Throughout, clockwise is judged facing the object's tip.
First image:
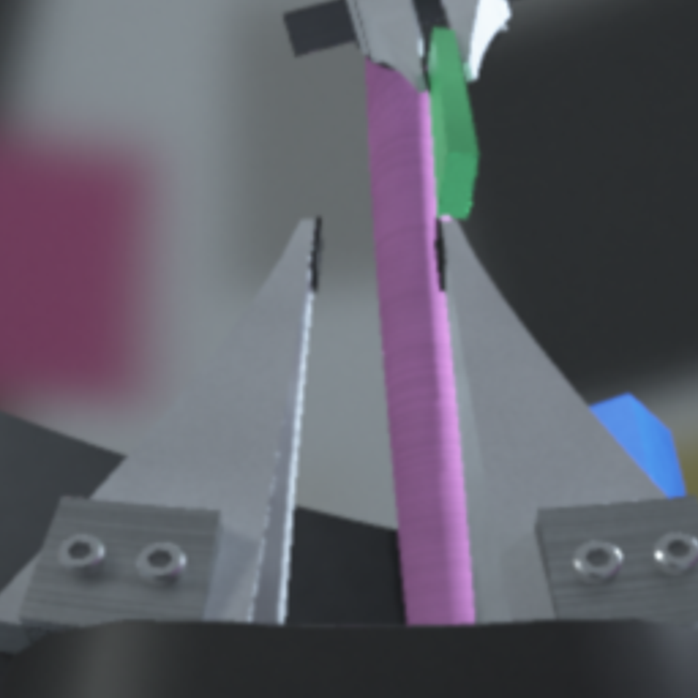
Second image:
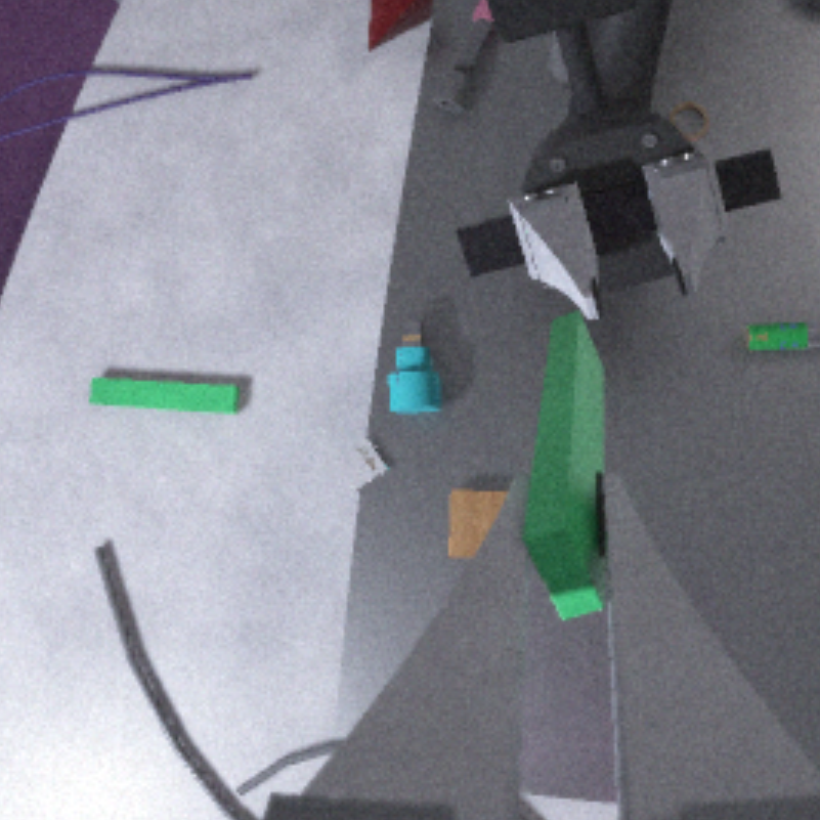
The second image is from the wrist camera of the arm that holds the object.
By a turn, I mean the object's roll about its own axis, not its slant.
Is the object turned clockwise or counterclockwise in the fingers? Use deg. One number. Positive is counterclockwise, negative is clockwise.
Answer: -22

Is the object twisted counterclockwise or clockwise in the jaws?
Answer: clockwise

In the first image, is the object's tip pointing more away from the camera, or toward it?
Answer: toward
